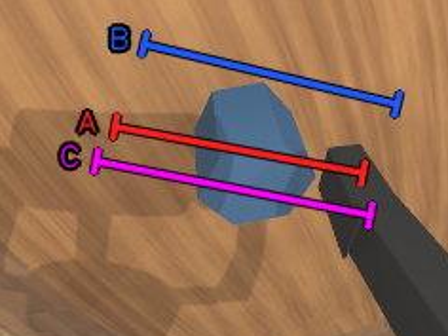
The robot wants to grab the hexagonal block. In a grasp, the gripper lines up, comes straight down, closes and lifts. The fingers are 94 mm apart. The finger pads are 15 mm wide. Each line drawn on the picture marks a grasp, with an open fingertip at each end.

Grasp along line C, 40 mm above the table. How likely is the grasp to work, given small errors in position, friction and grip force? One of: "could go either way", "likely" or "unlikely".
unlikely
